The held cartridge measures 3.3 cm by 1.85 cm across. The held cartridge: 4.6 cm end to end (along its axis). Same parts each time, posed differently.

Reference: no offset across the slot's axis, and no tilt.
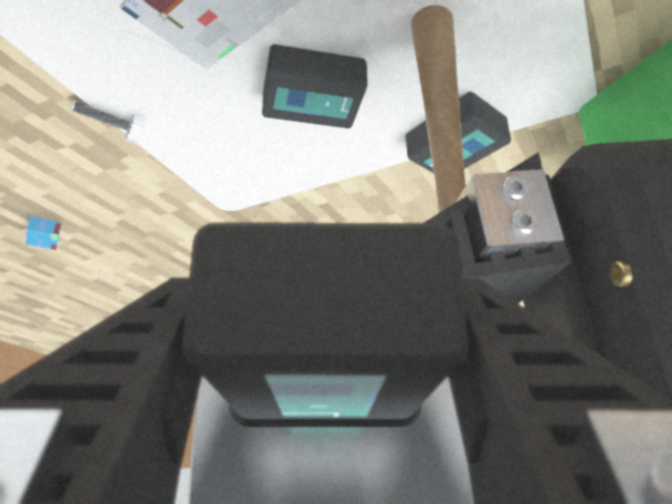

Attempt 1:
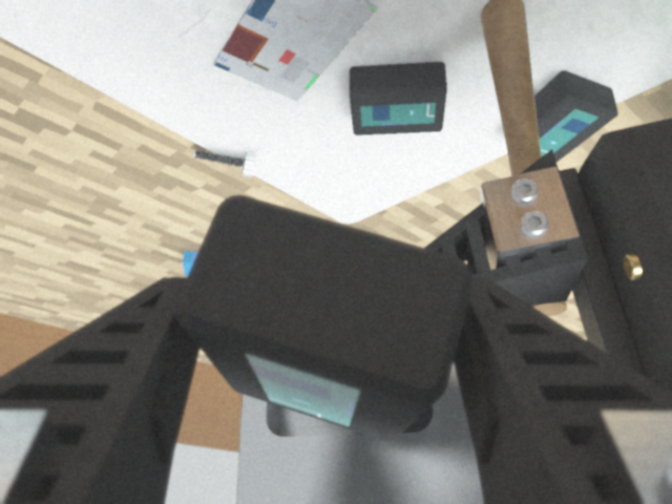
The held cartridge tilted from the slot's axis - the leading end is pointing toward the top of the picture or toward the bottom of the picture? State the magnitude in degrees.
0°

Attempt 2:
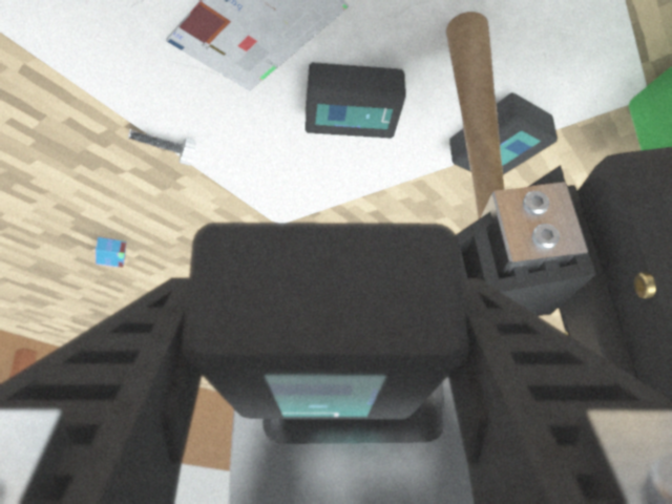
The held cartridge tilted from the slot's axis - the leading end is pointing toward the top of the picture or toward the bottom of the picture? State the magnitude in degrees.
0°

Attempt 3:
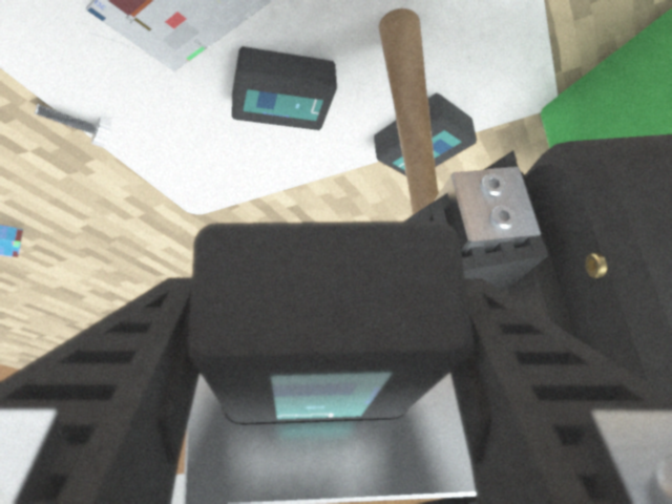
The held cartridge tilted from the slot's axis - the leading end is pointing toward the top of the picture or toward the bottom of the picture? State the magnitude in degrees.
0°

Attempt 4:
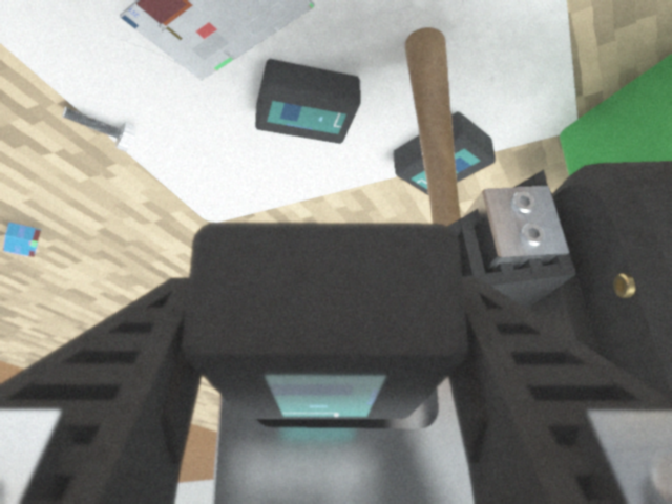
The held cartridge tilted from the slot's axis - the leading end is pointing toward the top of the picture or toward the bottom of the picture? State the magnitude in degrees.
Up, 2°

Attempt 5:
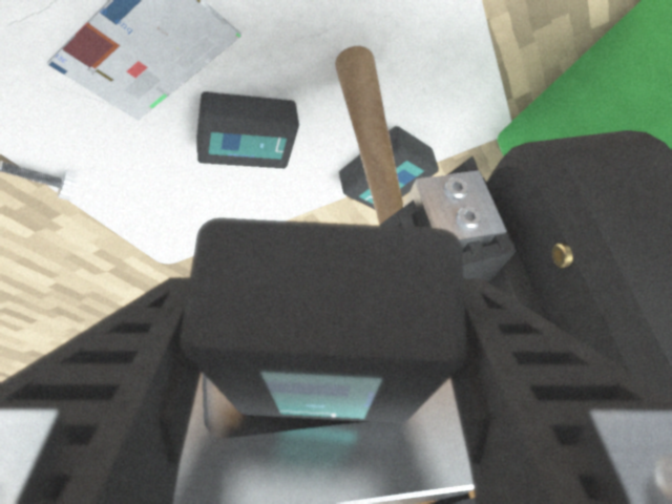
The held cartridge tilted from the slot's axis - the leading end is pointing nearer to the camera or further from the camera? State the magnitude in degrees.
Further, 6°

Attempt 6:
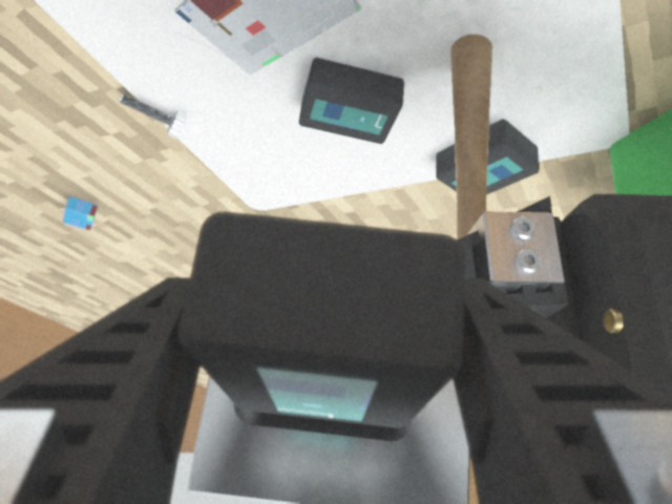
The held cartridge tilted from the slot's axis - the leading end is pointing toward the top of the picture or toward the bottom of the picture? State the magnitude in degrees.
0°

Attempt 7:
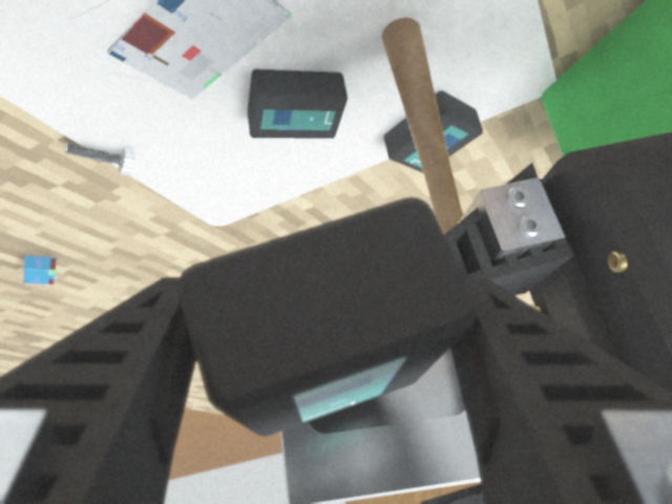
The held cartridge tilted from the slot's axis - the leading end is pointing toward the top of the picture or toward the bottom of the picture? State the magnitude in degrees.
Up, 1°
